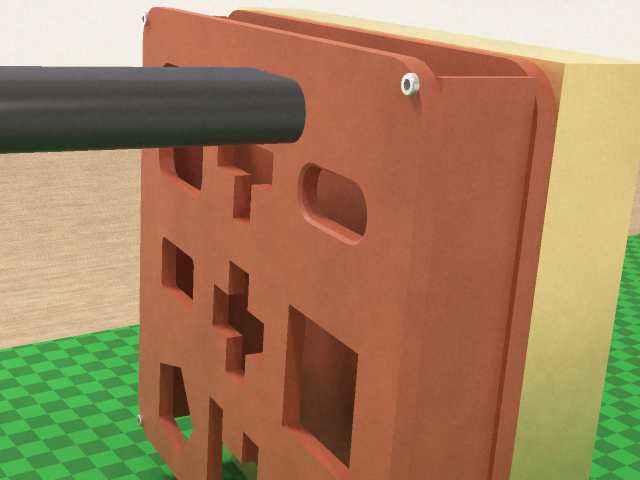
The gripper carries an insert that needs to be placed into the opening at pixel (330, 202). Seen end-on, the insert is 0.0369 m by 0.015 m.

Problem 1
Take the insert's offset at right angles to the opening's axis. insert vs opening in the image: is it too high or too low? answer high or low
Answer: high

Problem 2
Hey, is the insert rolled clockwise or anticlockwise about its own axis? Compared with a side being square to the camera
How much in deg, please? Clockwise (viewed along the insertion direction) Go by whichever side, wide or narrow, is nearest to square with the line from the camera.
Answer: Clockwise, 9 degrees

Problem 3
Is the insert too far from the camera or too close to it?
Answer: Too close to the camera, by 22 mm.

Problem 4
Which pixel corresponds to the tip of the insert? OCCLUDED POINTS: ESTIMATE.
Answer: [270, 103]

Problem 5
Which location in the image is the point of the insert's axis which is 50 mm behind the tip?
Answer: [65, 106]

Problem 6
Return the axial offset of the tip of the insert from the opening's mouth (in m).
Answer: 0.028 m

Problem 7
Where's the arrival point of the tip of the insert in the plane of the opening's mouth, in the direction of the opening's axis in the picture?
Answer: [367, 102]
